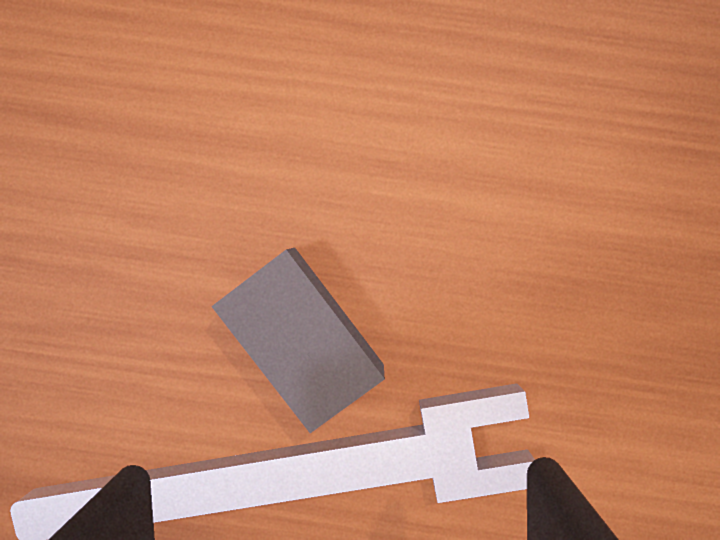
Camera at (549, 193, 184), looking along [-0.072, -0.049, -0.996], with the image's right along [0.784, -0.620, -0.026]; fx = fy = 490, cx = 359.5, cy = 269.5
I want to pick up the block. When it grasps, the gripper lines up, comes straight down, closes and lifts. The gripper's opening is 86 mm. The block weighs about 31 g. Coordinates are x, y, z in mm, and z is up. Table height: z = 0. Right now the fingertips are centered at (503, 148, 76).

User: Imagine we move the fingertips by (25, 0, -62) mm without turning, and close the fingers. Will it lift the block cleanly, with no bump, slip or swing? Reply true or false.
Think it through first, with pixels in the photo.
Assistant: Open fingertips: (284, 372) and (528, 366)
Their height above the table: 14 mm
Way in: a finger hits the block at (272, 345).
Answer: false
